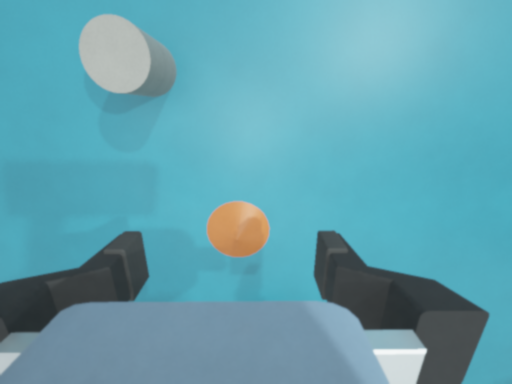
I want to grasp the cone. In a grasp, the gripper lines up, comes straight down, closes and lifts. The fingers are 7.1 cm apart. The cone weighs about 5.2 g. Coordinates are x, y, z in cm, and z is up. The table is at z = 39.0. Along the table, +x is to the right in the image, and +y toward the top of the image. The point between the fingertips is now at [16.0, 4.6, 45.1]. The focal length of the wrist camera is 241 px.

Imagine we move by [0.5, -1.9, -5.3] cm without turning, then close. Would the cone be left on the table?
Yes.

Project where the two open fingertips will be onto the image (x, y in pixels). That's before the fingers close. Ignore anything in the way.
[192, 234] and [301, 233]

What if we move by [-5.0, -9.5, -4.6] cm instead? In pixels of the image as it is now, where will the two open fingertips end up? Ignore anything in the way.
[123, 331] and [221, 330]

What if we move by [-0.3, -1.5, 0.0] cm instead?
[144, 284] and [305, 283]
